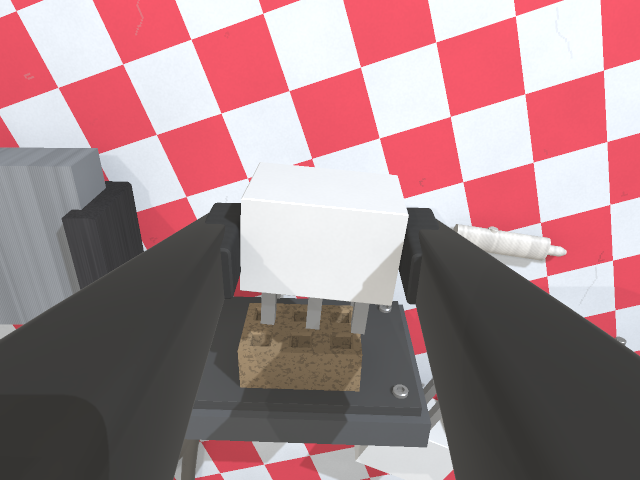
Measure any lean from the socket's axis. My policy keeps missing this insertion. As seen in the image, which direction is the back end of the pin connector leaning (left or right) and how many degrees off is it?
Right, 4 degrees
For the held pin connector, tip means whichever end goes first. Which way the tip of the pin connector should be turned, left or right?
It should be turned to the right.
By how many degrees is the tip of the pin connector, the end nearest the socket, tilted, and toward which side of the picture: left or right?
4° to the left
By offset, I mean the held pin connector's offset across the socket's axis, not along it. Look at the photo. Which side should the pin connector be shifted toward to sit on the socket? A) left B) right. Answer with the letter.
A
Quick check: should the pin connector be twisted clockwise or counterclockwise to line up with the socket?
counterclockwise
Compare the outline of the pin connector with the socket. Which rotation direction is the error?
Clockwise
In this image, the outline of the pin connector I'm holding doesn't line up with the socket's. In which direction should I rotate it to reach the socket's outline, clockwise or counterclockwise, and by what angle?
Counterclockwise, 2°.
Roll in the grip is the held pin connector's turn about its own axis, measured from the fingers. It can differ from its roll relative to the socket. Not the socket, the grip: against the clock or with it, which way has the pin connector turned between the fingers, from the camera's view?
with
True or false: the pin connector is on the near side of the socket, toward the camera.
True
